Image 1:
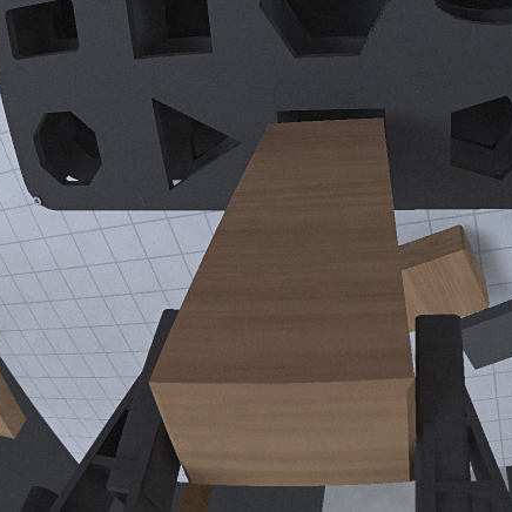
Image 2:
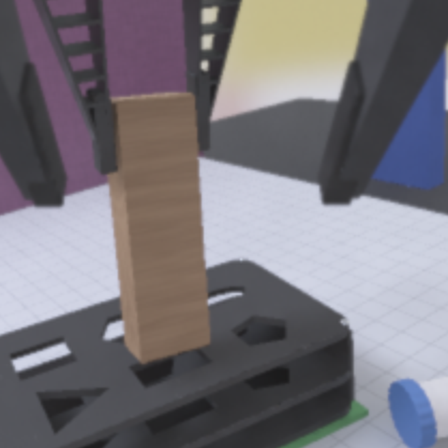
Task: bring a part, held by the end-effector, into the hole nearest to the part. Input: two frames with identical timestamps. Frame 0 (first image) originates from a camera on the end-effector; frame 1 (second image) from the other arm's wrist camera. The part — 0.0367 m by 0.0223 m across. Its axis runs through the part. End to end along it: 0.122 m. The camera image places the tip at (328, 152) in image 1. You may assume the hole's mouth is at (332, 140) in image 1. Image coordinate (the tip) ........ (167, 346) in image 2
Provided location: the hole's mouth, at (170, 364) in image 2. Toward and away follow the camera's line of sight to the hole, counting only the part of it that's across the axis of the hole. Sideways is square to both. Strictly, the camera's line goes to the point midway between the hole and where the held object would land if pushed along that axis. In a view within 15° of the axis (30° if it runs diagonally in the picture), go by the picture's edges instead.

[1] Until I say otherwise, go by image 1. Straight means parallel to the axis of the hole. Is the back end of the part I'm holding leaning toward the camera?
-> Yes.
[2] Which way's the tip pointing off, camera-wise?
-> Away from the camera.
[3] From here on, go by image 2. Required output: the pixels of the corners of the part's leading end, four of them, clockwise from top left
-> (128, 347), (189, 331), (207, 345), (143, 363)
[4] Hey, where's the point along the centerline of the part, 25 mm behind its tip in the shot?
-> (163, 299)
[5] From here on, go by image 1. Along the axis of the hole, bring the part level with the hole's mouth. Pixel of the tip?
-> (332, 140)
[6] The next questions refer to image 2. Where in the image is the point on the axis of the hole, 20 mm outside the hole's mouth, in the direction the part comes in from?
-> (165, 329)
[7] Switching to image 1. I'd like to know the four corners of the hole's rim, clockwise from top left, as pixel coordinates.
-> (276, 111), (385, 108), (387, 170), (283, 171)
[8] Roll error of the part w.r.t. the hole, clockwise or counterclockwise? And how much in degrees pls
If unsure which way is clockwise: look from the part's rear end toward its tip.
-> 0 degrees
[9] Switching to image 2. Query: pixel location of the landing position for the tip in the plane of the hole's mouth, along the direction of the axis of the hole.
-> (170, 364)
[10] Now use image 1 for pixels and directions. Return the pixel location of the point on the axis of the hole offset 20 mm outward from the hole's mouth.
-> (323, 165)
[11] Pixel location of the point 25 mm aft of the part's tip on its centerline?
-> (323, 181)
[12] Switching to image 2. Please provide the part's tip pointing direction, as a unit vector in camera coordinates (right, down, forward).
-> [0.07, 0.96, 0.26]
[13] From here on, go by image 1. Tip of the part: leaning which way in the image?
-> Left
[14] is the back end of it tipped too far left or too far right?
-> right
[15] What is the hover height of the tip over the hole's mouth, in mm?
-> 10.2
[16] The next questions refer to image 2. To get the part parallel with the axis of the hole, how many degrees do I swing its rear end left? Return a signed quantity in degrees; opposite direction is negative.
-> 3
